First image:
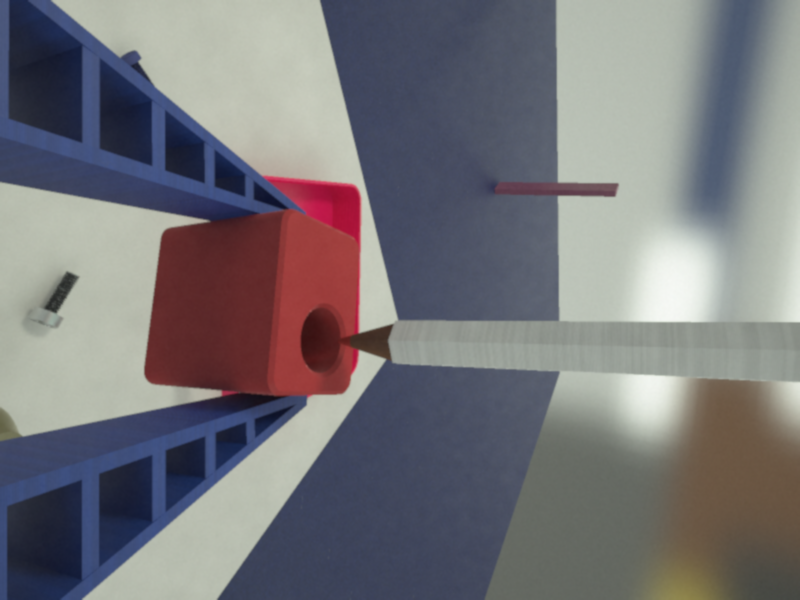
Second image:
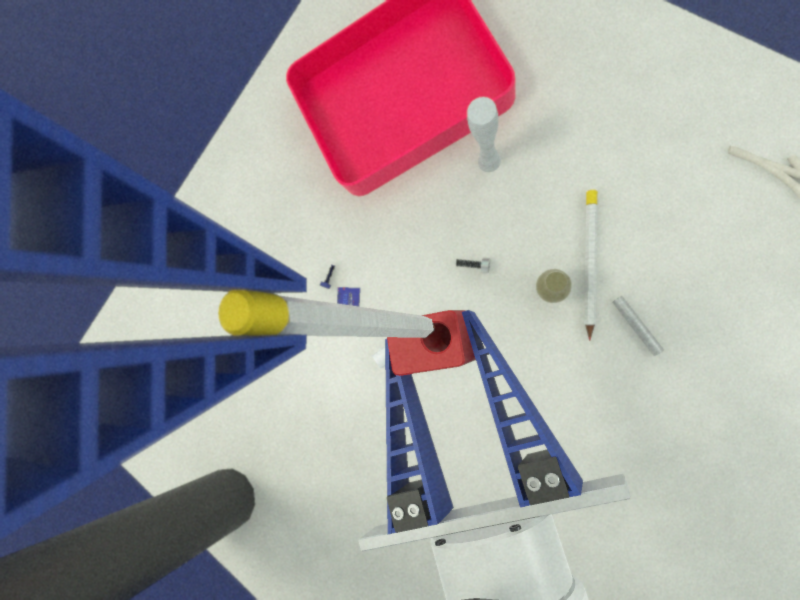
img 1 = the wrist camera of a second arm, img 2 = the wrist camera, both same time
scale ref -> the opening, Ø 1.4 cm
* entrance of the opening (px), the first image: [324, 340]
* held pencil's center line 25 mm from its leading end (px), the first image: [445, 343]
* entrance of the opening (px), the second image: [436, 337]
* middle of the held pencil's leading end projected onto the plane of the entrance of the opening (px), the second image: [433, 327]
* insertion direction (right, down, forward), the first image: [-0.88, 0.03, 0.48]
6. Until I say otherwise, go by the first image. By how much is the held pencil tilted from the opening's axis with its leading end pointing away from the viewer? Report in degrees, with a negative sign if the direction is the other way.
-2.9
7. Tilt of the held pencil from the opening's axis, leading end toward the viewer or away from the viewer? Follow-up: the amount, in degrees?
toward, 2.9 degrees
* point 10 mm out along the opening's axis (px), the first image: [364, 340]
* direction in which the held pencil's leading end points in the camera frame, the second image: [0.37, 0.07, 0.93]
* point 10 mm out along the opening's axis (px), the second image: [429, 338]
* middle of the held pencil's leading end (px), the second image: [433, 327]
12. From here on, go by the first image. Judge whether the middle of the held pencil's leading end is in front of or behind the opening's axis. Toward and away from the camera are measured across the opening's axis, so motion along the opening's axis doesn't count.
behind
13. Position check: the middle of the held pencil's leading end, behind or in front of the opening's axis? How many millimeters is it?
behind, 5 mm
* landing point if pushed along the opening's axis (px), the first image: [338, 340]
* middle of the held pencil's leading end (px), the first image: [339, 341]
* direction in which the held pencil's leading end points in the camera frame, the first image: [-0.90, 0.01, 0.44]
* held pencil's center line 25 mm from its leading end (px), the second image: [415, 325]
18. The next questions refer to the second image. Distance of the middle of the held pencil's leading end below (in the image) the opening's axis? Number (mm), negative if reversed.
-5
